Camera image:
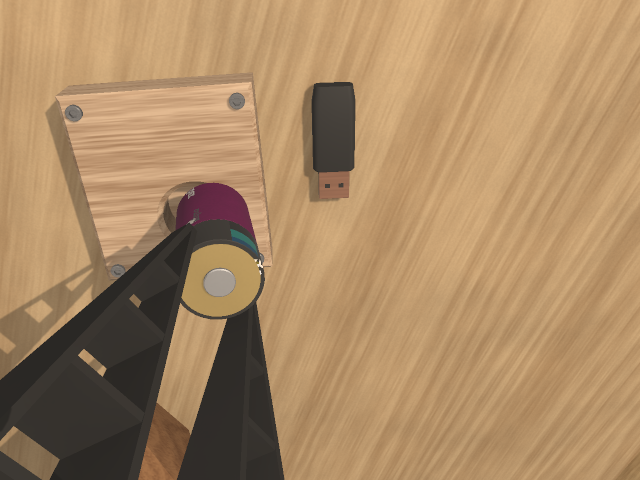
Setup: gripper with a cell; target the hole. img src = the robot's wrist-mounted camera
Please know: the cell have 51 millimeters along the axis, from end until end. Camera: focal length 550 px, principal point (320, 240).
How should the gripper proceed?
Tilt the cell's back end 6 degrees to the left and 7 degrees further from the camera, pivoting on its tip. Move the cell 0.005 m to the left and 0.006 m further from the camera. Then push it straight in.
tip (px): (213, 216)
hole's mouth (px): (198, 218)
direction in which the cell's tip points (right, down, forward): [-0.21, -0.41, 0.89]
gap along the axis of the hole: 0.007 m
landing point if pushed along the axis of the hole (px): (214, 207)
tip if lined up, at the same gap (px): (195, 226)
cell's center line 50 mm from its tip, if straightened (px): (196, 295)
